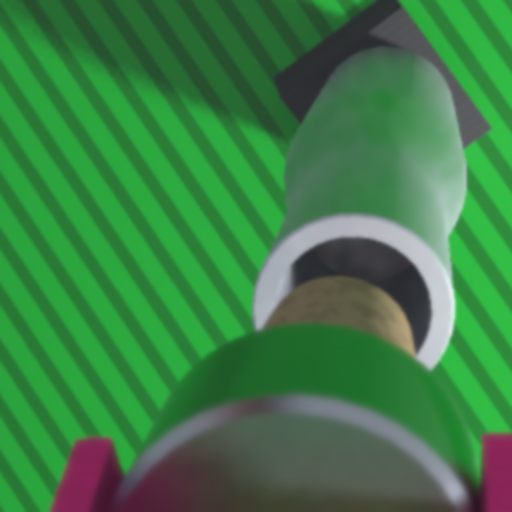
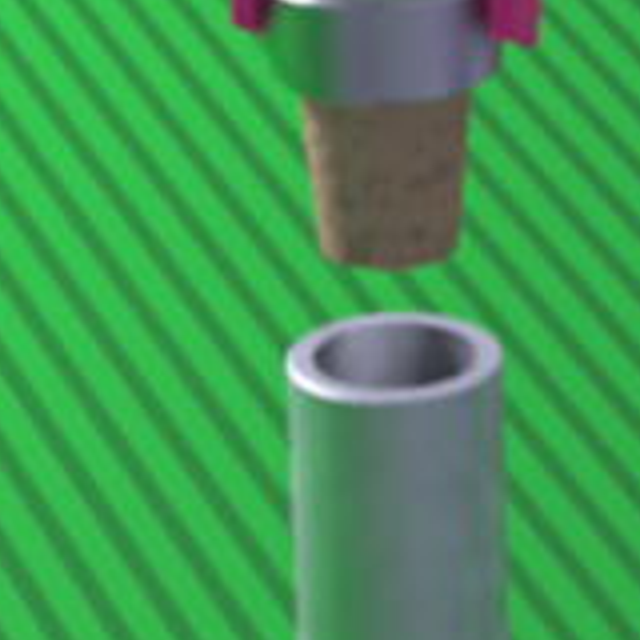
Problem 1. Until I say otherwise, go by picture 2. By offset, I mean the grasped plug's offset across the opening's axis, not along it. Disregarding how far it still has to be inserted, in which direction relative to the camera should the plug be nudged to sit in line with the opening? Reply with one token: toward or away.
away
